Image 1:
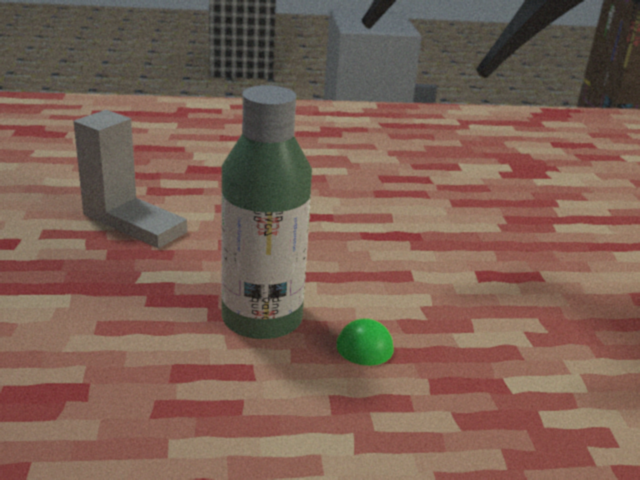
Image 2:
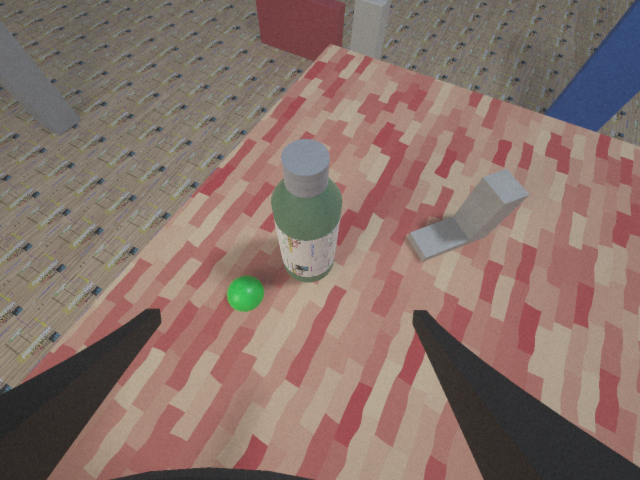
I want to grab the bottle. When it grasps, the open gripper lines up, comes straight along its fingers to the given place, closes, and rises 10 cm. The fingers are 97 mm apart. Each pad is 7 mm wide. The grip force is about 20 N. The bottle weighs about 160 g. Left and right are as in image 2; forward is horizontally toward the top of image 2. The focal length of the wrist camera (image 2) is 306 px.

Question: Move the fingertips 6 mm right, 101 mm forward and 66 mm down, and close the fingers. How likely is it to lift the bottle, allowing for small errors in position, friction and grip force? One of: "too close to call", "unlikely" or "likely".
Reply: likely
